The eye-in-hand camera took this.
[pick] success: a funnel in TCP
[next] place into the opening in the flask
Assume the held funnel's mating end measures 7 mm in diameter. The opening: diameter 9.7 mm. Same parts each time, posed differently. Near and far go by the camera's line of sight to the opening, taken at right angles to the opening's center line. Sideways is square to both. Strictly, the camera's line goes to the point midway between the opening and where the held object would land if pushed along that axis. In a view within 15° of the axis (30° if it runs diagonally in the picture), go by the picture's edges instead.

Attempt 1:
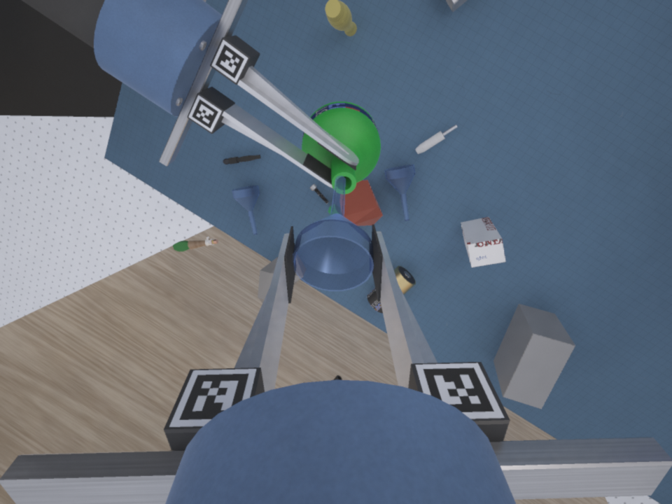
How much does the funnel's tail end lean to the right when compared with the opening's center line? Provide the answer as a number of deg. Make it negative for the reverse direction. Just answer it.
-5

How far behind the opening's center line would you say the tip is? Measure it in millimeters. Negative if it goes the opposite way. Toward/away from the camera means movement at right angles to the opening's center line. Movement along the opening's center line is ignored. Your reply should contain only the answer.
-12
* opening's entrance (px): [344, 183]
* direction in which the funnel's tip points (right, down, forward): [0.06, -0.71, 0.70]

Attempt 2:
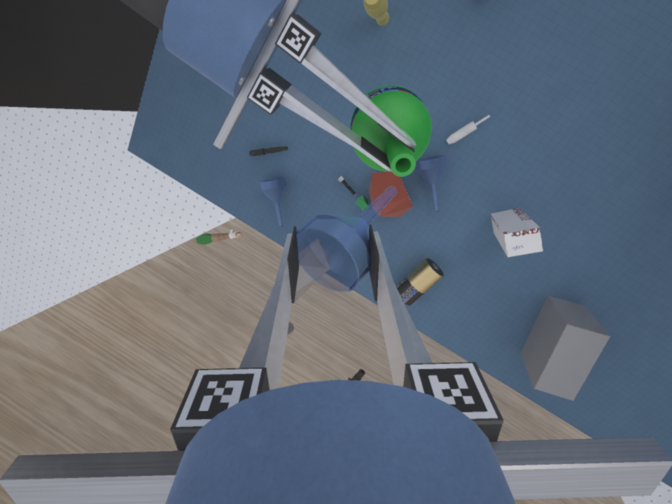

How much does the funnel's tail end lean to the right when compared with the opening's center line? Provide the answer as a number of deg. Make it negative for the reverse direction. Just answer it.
-34

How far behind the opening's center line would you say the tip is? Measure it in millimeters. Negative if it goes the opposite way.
-4
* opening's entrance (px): [403, 165]
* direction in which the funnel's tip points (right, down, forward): [0.55, -0.58, 0.60]
